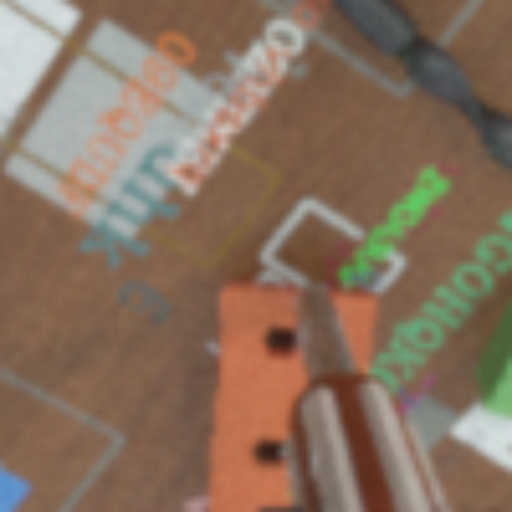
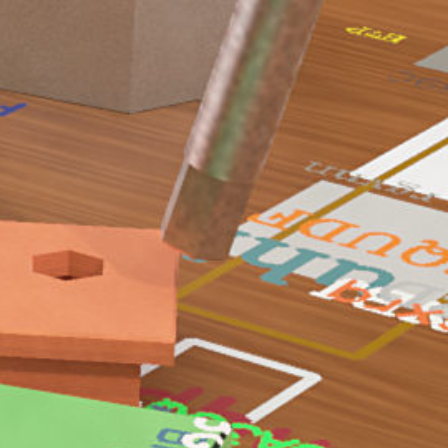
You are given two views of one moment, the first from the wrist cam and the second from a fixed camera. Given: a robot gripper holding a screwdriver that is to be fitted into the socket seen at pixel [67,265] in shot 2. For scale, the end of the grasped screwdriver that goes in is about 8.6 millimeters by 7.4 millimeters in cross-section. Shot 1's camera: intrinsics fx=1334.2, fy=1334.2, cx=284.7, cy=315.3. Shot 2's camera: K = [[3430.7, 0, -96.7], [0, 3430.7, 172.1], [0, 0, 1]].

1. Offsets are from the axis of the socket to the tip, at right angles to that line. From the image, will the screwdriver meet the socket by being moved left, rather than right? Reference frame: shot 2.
Yes

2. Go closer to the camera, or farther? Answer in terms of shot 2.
Farther.

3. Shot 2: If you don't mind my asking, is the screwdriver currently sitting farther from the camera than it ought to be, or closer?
closer

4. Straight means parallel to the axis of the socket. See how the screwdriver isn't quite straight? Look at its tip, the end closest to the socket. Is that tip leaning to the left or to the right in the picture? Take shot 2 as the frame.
Left

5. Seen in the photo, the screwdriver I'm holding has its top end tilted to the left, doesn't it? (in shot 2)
No
